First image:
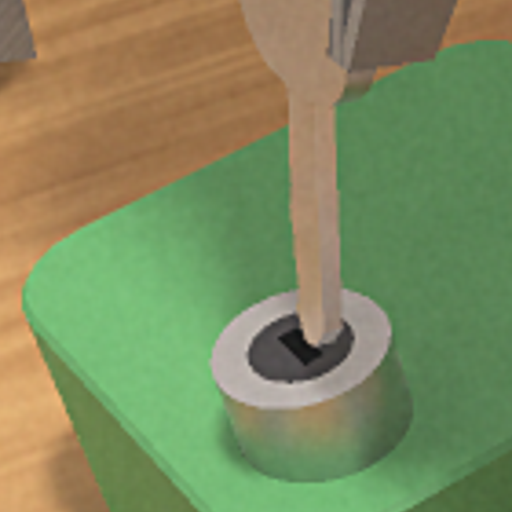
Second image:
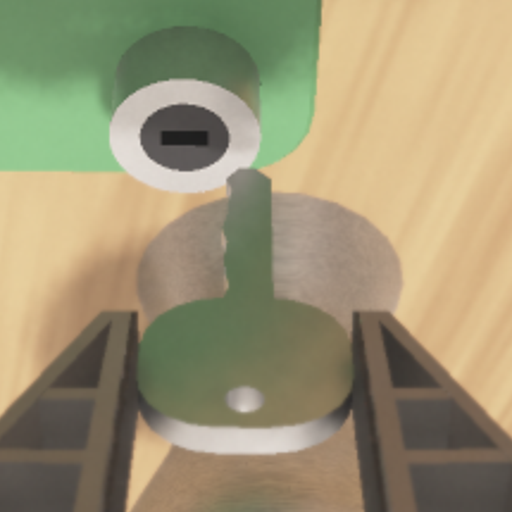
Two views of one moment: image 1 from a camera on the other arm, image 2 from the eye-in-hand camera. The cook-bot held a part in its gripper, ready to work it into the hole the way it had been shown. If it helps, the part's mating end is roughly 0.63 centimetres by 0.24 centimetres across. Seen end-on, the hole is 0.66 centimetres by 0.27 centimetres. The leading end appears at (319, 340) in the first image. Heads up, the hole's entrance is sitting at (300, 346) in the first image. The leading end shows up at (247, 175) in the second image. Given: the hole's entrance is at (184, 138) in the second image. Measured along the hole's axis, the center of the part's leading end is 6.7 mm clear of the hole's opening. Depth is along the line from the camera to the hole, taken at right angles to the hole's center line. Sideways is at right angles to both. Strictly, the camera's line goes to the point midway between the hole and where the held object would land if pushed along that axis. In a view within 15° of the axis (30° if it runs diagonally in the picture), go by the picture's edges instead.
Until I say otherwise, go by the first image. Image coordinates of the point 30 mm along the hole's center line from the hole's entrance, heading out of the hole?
(229, 133)

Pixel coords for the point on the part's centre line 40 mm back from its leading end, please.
(304, 5)

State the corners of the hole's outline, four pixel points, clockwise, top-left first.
(276, 338), (296, 327), (325, 355), (304, 366)

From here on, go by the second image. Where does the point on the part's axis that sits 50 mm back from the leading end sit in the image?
(244, 417)

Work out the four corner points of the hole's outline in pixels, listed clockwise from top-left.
(160, 130), (208, 131), (208, 145), (160, 145)

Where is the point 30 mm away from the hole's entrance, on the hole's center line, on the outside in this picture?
(176, 303)

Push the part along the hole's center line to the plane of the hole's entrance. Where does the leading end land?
(247, 141)

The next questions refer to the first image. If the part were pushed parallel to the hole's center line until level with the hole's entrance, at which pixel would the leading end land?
(334, 385)

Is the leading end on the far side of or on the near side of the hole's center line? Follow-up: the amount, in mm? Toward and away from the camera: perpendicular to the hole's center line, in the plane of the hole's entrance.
Near side, 8.2 mm

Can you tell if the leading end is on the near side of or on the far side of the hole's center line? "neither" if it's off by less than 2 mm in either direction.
Near side

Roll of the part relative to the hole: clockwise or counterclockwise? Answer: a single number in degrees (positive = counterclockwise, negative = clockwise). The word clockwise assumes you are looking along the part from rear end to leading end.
1

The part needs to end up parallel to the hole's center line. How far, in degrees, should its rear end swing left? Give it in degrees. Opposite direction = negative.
13

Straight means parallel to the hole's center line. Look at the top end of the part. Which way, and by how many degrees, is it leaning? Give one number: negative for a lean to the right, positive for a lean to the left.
-13°

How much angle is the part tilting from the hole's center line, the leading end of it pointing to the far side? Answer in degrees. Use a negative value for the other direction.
-5

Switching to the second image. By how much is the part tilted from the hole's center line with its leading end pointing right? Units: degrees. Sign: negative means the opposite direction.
1
